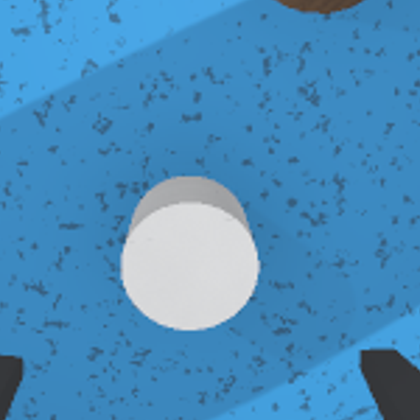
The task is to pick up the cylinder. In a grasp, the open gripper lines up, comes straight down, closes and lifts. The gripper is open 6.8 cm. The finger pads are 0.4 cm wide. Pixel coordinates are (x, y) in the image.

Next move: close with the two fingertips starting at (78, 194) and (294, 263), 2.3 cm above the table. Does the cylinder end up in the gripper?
Yes.
